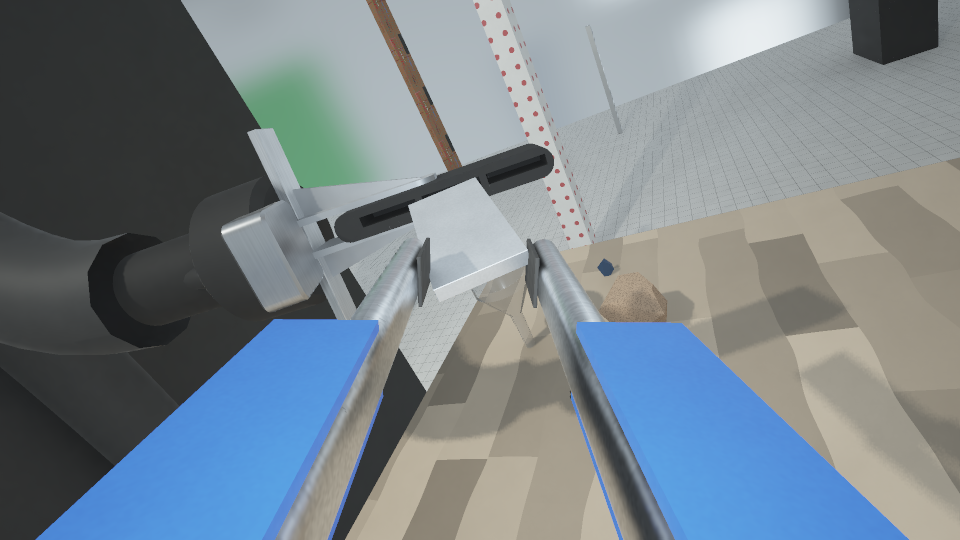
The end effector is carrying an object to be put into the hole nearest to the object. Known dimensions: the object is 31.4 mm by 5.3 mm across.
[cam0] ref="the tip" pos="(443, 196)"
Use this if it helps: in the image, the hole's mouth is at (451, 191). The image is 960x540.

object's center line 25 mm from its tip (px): (455, 219)
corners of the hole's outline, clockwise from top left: (421, 196), (478, 176), (482, 186), (425, 206)
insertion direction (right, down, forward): [0.00, -0.31, 0.95]
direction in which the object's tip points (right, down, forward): [-0.24, -0.50, 0.83]
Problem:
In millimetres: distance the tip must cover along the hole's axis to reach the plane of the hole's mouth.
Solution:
Unclear when looking along the axis: roughly 23 to 48 mm. A side view would help.
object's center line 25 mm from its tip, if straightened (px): (439, 206)
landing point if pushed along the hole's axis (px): (449, 184)
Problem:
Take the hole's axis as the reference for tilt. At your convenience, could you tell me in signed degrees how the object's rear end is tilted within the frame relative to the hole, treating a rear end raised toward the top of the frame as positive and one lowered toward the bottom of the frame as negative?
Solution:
-12°
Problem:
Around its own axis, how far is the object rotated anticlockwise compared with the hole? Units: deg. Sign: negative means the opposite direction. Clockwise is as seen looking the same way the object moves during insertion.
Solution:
1
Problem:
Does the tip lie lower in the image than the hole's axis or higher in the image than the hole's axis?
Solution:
higher
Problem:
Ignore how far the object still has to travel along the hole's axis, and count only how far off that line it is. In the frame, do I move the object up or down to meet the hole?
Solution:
down
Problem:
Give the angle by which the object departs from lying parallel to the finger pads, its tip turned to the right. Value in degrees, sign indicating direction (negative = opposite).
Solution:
-14
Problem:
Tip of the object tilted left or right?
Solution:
Left
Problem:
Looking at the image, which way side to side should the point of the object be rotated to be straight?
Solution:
Right
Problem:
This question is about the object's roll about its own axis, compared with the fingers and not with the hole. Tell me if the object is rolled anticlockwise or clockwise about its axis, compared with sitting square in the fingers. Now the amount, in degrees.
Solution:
19 degrees anticlockwise
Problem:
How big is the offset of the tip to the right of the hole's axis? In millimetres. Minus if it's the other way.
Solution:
-1
